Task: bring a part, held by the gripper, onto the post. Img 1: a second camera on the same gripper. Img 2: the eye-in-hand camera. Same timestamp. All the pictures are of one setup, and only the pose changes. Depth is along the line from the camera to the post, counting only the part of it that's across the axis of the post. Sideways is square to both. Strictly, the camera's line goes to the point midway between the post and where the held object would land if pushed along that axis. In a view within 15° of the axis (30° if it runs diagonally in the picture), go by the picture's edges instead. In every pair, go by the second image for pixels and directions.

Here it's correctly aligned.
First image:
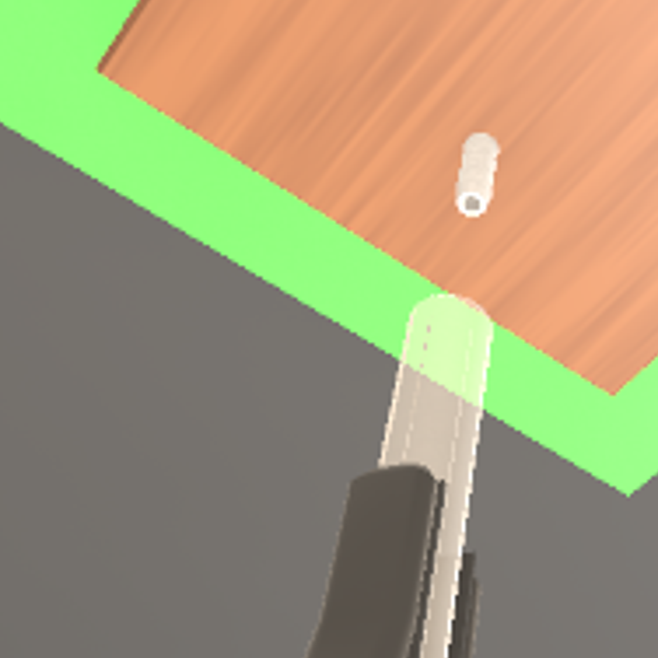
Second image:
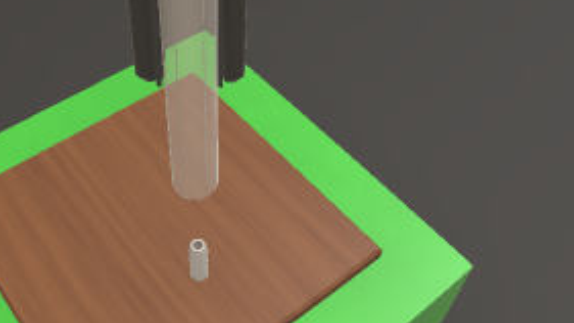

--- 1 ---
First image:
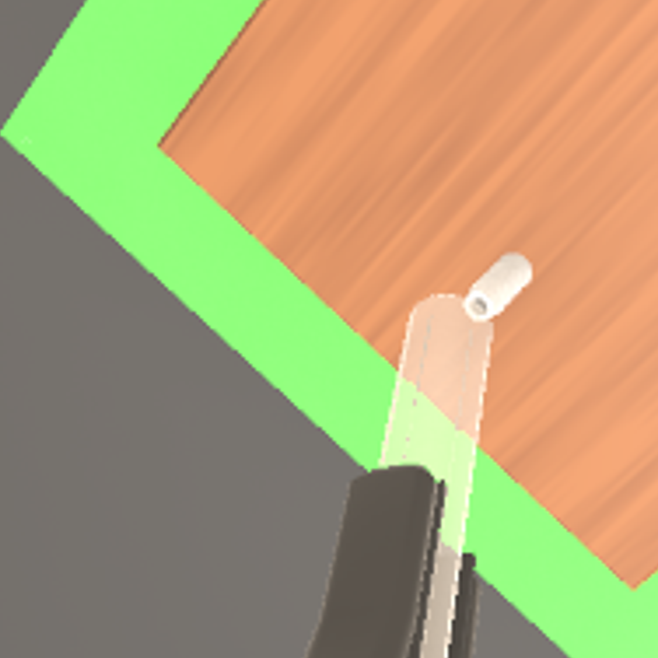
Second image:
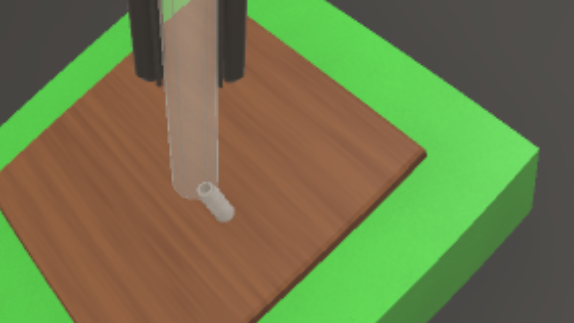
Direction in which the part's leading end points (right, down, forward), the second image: [0.00, 0.68, 0.73]
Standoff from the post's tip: 5.6 mm

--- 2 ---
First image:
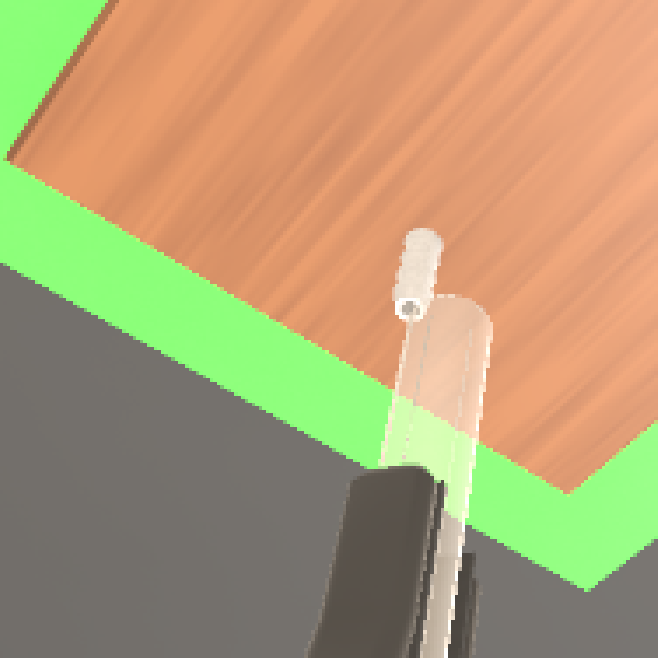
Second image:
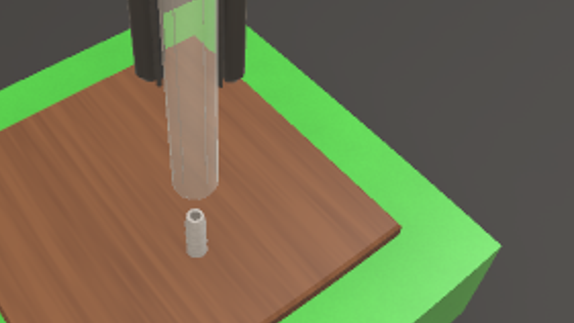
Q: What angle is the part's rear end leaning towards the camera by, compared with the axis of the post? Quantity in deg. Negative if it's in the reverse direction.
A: 0
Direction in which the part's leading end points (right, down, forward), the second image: [0.00, 0.68, 0.73]
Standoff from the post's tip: 4.2 mm

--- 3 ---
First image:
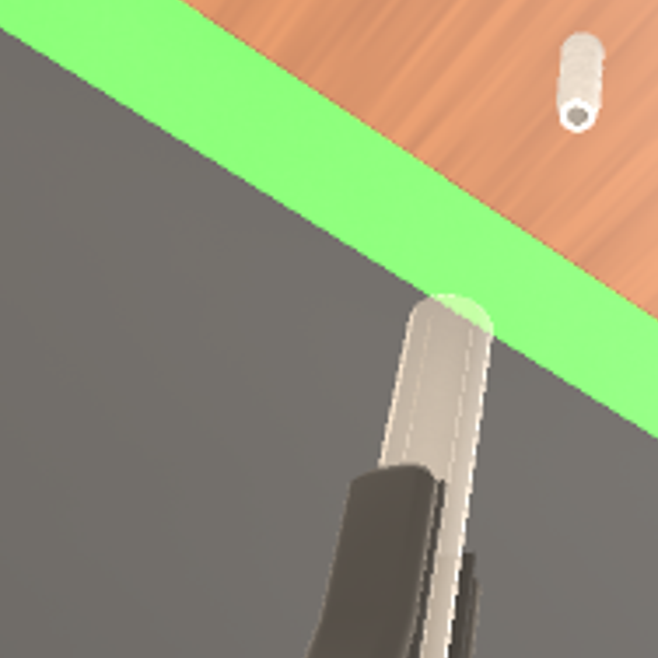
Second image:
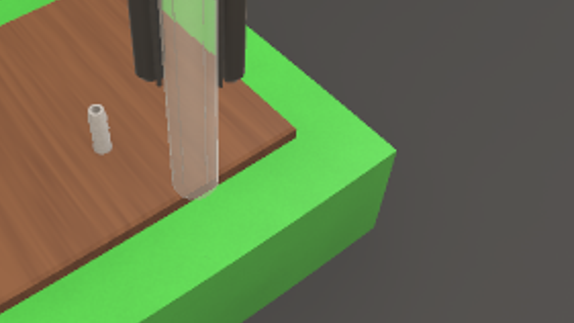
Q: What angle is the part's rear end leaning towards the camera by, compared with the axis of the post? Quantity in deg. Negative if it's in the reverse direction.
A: 0
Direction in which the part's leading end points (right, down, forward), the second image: [0.00, 0.68, 0.73]
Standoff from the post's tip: 0.3 mm
